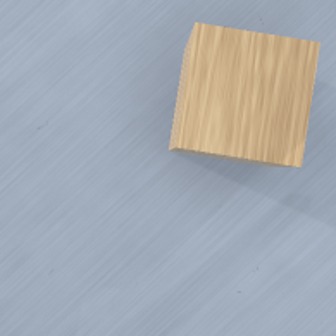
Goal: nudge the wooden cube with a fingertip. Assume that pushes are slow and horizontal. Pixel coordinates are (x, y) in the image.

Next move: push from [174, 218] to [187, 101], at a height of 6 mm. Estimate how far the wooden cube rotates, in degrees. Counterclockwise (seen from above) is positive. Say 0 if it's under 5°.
-34
